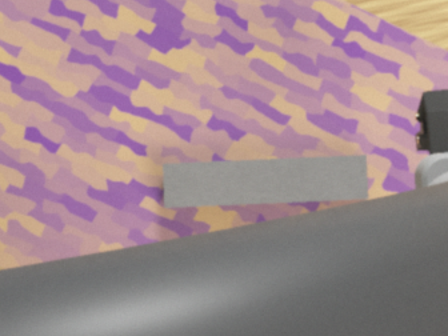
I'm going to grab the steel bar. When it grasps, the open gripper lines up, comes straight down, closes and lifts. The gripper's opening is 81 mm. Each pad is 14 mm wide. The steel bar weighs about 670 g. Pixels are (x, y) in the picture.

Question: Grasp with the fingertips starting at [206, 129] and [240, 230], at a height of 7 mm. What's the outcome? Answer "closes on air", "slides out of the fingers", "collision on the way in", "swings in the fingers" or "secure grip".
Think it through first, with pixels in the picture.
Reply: Way in: clear.
The fingers overlap it by 10 mm from their tips.
Width at the pads: 38 mm
Once gripped, the pads press on it about 15° from head-on.
Weight: about 670 g
Center of mass: [265, 181], 31 mm horizontally from the middle of where it's gripped
That's more twist than the pads can resist.
Answer: swings in the fingers
